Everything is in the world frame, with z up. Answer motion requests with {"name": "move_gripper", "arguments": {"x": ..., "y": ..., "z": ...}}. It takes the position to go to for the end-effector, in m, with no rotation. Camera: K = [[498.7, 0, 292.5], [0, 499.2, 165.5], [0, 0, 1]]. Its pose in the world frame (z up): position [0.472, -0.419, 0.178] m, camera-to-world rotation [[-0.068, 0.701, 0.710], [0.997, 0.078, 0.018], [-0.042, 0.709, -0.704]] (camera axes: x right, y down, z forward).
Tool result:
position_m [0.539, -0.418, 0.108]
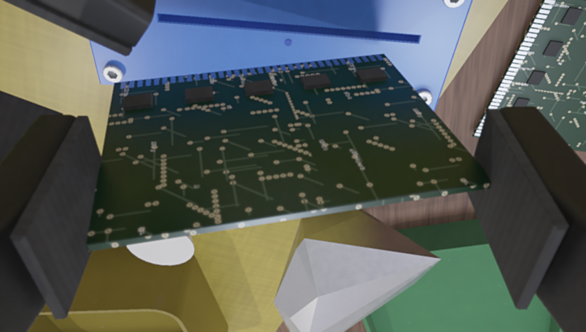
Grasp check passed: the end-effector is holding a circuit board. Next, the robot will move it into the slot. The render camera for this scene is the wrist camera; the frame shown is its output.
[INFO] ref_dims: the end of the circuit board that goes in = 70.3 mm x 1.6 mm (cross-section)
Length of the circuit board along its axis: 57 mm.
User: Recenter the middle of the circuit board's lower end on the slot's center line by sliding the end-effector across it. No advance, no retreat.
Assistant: {"name": "move_gripper", "arguments": {"x": 0.534, "y": -0.410, "z": 0.108}}
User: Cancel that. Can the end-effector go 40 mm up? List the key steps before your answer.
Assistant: Now at [0.539, -0.418, 0.108]
Move by [0.000, 0.000, 0.040]
x: 0.539 + 0.000 = 0.539
y: -0.418 + 0.000 = -0.418
z: 0.108 + 0.040 = 0.148
=> {"name": "move_gripper", "arguments": {"x": 0.539, "y": -0.418, "z": 0.148}}
